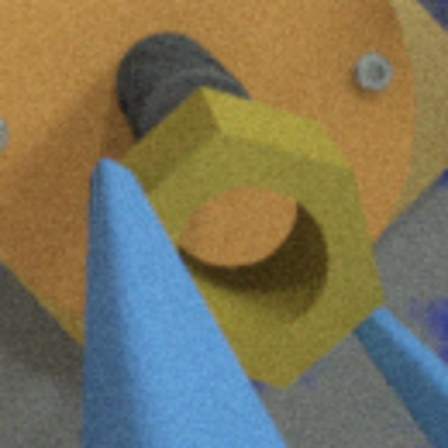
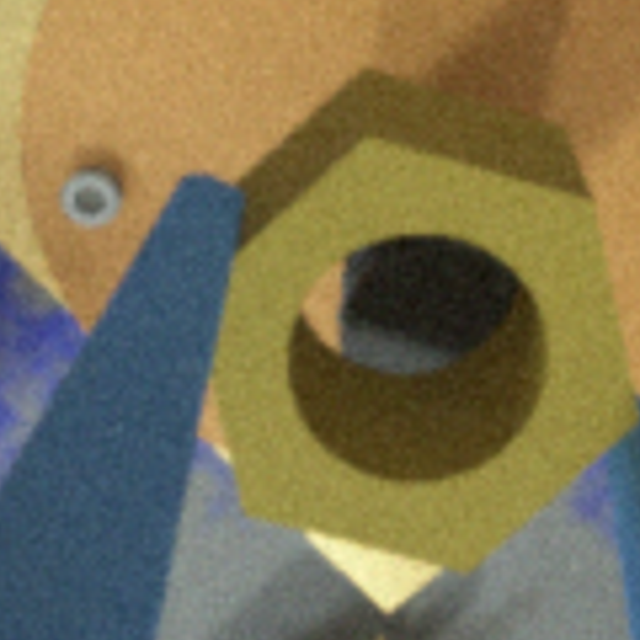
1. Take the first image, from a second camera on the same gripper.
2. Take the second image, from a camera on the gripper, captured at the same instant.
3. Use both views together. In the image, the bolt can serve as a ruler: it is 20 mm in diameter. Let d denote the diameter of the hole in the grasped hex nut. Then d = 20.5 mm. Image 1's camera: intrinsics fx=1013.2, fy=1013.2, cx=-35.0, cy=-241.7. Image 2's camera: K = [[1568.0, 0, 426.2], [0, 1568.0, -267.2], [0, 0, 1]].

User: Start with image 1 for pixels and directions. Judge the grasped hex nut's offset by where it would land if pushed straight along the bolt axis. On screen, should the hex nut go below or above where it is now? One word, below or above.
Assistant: above

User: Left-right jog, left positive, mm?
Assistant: 3.5 mm

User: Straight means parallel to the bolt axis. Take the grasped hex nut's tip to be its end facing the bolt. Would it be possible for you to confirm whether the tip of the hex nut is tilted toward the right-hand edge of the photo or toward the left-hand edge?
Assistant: It is tilted toward the right-hand edge.

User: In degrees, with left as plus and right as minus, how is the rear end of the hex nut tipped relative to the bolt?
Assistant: +3°

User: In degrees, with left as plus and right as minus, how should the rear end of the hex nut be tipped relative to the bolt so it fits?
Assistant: -3°

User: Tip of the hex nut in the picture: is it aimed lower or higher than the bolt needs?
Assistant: higher

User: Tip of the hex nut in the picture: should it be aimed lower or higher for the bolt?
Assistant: lower

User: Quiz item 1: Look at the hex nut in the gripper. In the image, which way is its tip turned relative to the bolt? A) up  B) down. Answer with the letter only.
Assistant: A
